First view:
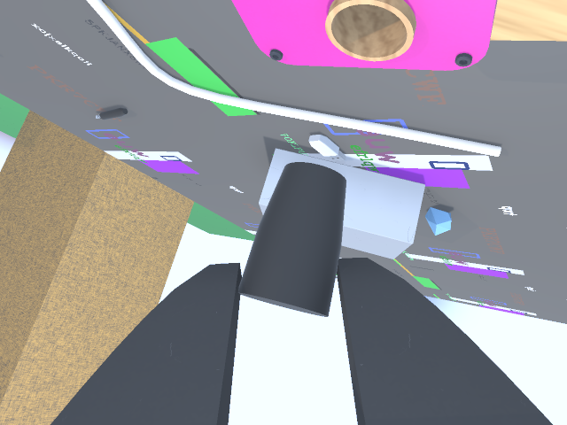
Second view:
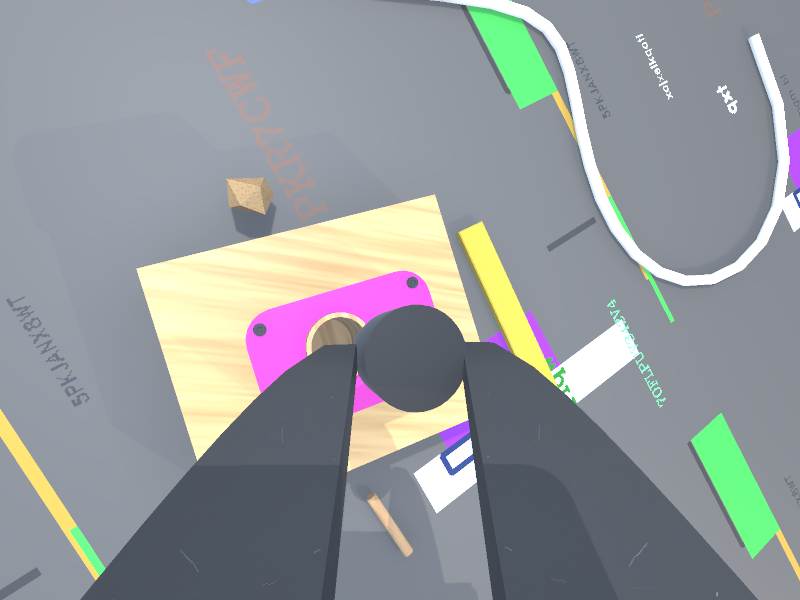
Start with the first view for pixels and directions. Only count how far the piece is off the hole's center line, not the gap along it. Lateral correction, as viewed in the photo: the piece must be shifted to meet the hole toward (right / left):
Right

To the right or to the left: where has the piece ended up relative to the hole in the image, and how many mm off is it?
To the left, 3 mm
